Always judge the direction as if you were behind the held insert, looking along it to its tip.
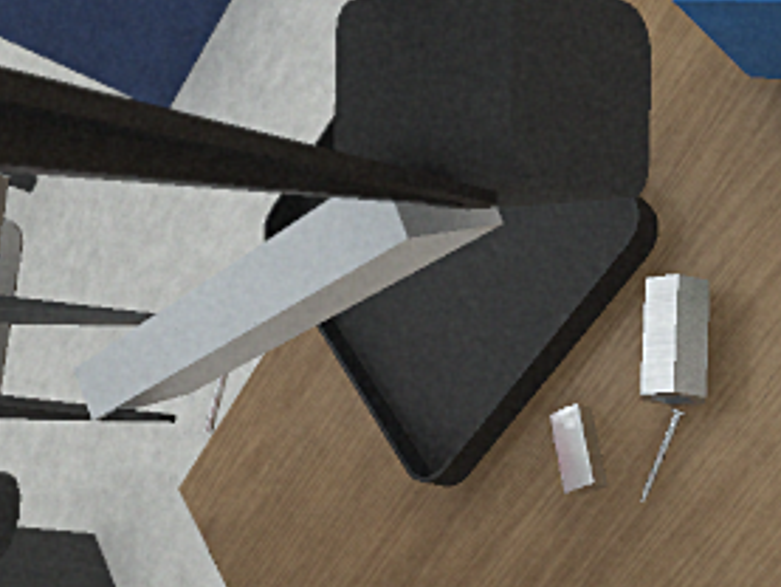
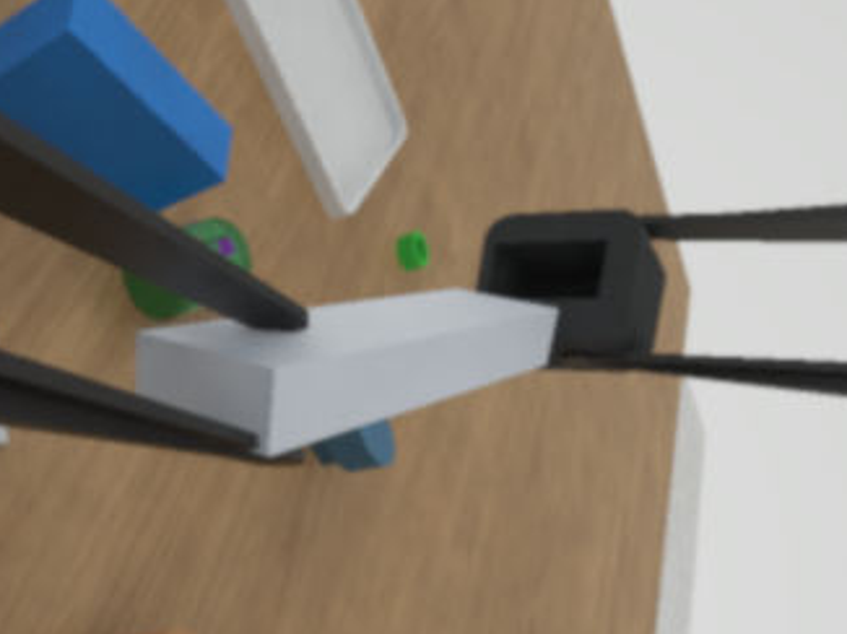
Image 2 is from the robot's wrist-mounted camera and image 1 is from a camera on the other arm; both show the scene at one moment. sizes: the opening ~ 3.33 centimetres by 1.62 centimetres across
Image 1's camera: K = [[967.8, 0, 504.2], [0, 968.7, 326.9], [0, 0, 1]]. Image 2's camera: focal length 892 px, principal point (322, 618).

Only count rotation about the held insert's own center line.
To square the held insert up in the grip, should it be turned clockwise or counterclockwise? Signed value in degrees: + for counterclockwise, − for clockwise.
19
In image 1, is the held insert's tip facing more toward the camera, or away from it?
toward
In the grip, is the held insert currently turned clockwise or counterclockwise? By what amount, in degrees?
clockwise, 19°
